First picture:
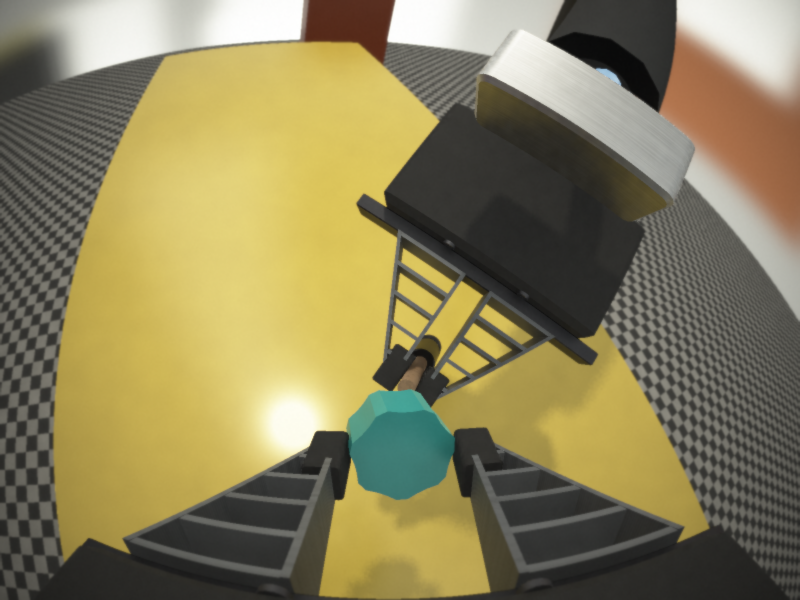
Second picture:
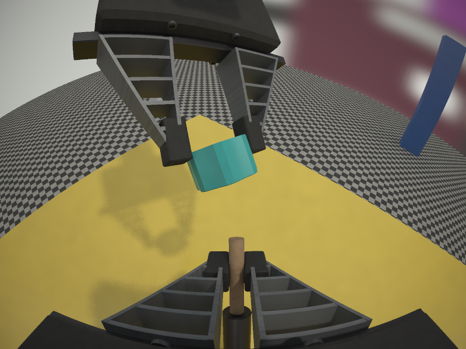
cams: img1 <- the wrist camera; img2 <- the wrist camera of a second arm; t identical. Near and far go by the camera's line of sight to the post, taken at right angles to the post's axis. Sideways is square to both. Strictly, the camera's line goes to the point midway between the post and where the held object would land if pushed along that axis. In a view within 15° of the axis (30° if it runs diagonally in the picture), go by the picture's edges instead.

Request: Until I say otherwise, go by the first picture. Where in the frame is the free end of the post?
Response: [406, 388]
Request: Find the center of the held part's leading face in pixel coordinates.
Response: [393, 430]
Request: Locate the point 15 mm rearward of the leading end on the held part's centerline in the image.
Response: [403, 454]
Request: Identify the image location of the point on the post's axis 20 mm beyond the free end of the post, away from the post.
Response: [394, 408]
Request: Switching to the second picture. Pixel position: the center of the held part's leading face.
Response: [228, 180]
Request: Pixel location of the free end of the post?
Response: [236, 238]
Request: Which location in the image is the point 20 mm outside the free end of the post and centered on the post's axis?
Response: [236, 190]
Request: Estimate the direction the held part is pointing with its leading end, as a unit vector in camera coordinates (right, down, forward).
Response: [0.33, 0.94, 0.12]
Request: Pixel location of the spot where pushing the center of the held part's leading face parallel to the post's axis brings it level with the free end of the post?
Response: [228, 236]
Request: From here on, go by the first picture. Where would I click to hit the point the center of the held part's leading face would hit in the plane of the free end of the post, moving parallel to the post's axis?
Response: [407, 402]
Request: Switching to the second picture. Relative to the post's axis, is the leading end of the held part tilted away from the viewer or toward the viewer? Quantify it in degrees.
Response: Away, 11°
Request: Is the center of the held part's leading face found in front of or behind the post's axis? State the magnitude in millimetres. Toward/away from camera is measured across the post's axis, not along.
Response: Behind, 4 mm
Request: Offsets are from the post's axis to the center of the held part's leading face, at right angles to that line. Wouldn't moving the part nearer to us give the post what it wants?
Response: Yes
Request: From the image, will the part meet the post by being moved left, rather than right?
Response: No
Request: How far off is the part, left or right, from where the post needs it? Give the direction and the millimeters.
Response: 3 mm left
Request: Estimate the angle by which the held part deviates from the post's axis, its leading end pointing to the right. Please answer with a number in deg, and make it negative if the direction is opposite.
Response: 19
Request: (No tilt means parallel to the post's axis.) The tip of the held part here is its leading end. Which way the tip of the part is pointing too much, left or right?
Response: It points too much to the right.
